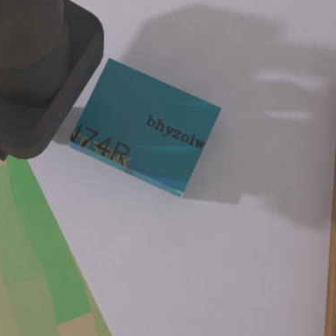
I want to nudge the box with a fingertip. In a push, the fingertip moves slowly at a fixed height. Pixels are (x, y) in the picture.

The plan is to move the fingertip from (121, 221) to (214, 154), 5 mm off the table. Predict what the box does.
It slides, and turns counterclockwise by about 40° (seen from above).
